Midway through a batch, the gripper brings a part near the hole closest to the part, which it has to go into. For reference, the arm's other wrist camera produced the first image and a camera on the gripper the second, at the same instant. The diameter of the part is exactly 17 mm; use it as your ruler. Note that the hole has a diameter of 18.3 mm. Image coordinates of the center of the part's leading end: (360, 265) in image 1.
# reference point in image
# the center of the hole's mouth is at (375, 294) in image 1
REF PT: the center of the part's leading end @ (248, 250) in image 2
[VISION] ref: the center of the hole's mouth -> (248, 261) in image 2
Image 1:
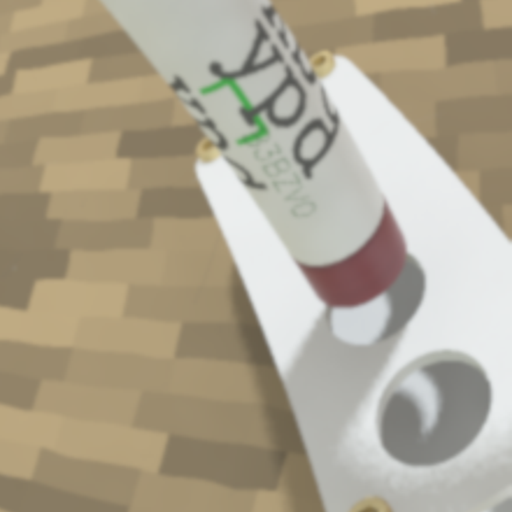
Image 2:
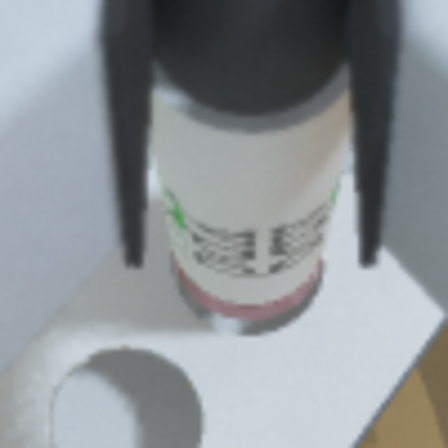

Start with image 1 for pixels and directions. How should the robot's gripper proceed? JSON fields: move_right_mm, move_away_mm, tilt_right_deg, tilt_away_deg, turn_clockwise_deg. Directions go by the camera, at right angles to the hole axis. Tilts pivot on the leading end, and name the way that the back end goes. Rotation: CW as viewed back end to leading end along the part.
{"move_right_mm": -0.1, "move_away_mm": 0.1, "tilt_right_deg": 0, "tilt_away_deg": -1, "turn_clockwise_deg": 0}
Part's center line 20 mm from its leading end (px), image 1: (309, 179)
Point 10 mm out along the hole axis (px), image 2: (248, 245)
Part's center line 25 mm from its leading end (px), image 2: (249, 199)
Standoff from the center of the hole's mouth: 7.7 mm
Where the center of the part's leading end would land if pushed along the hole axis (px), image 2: (248, 262)
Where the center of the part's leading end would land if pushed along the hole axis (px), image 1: (375, 295)
